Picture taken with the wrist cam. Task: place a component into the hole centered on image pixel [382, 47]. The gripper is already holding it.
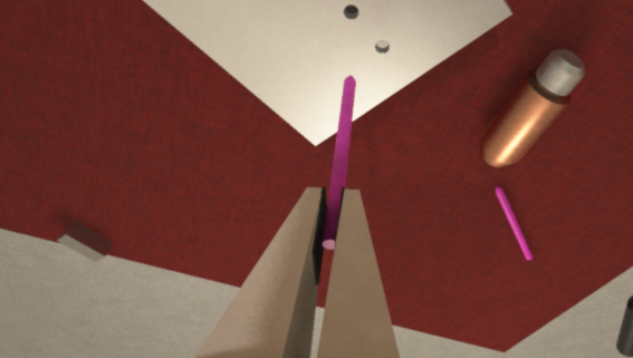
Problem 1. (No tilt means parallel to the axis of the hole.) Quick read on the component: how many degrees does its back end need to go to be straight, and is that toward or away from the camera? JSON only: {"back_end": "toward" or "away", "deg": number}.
{"back_end": "toward", "deg": 2}
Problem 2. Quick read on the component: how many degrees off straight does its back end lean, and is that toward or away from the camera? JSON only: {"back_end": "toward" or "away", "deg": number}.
{"back_end": "away", "deg": 2}
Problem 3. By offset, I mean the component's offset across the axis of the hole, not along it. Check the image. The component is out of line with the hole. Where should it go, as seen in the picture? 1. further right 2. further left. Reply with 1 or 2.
1
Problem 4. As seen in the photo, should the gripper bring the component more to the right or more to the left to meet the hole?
It should bring it more to the right.
